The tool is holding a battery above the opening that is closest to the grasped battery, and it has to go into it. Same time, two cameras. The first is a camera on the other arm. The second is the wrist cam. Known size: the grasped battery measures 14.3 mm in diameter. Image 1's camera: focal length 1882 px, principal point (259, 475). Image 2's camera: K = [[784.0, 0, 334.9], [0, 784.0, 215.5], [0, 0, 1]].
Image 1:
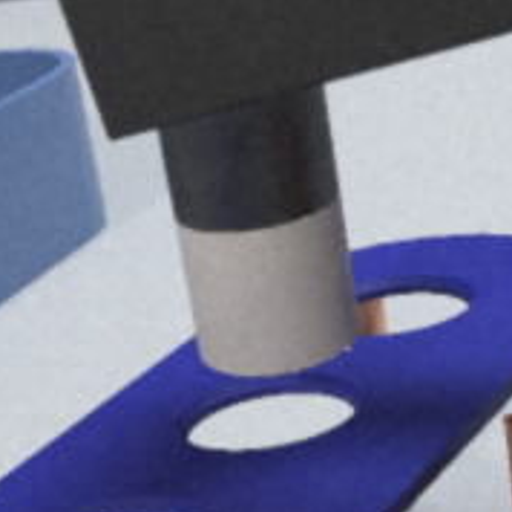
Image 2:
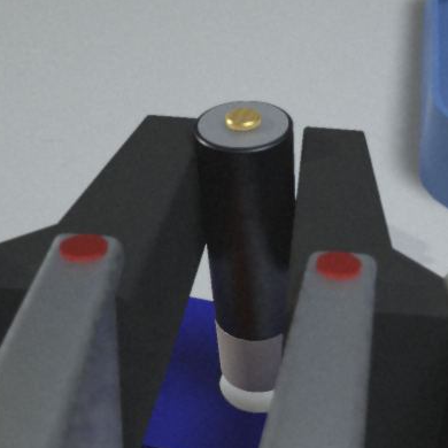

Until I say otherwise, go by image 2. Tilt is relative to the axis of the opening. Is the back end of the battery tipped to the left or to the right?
left

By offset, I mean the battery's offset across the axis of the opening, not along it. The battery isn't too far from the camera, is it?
No, it isn't.
